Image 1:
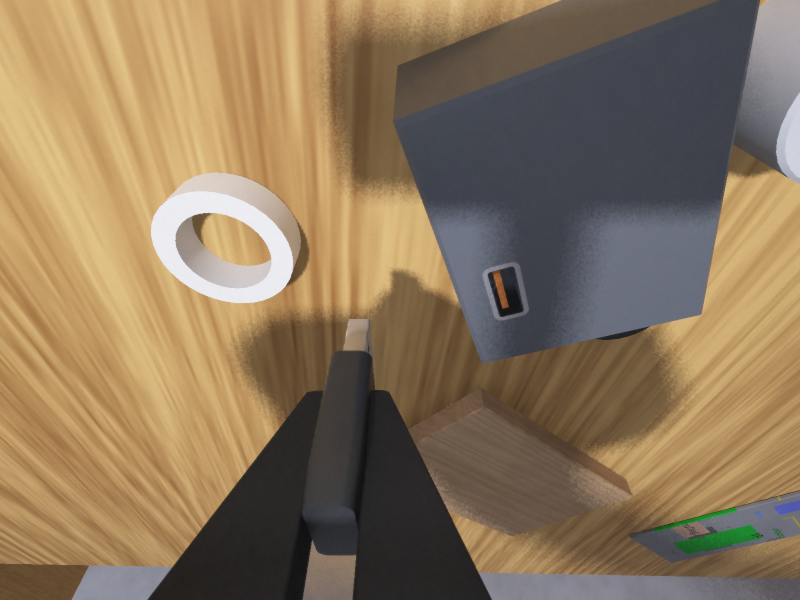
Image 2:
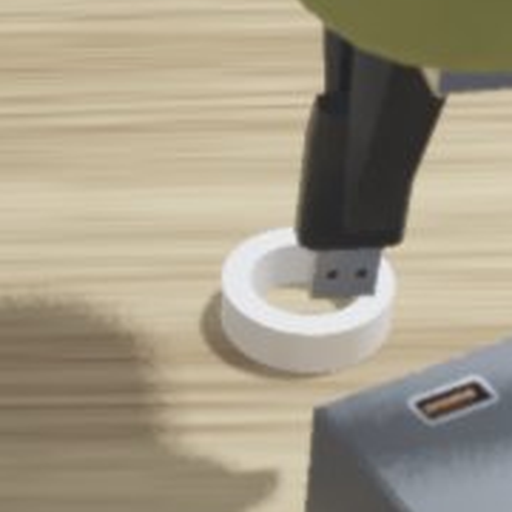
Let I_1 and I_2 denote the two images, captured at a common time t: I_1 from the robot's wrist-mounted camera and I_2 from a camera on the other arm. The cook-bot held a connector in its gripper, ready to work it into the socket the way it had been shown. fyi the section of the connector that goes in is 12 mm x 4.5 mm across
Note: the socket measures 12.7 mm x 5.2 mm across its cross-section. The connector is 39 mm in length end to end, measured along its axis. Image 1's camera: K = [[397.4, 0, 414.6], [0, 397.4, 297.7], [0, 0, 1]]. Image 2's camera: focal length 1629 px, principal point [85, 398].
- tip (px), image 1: [361, 338]
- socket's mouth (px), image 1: [506, 293]
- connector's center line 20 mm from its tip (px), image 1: [350, 416]
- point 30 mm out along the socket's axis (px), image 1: [545, 428]
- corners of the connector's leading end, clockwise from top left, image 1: [348, 318], [369, 318], [373, 357], [353, 357]
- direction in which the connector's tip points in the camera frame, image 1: [-0.01, -0.63, 0.78]
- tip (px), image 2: [340, 291]
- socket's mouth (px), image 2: [453, 400]
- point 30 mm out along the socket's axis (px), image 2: [477, 257]
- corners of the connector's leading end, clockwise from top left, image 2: [304, 285], [370, 282], [375, 297], [309, 301]
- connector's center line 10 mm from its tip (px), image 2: [346, 246]
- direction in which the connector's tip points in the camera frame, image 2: [-0.01, 0.74, 0.67]
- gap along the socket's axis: 0.4 mm
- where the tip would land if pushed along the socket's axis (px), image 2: [340, 293]
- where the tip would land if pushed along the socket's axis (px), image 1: [361, 337]
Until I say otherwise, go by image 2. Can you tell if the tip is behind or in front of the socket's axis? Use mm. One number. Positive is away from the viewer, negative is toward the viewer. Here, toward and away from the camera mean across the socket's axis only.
24.7
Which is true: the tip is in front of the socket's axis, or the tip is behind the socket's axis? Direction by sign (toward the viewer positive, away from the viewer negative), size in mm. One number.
-24.7
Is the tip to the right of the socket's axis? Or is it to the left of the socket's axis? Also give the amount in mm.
left, 21.4 mm
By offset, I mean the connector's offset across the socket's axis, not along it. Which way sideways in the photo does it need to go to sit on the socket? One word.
right
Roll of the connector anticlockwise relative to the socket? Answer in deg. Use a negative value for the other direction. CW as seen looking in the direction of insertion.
-19
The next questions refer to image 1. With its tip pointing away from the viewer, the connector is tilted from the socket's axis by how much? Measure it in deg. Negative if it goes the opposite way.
2
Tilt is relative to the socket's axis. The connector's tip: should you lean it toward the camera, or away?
toward
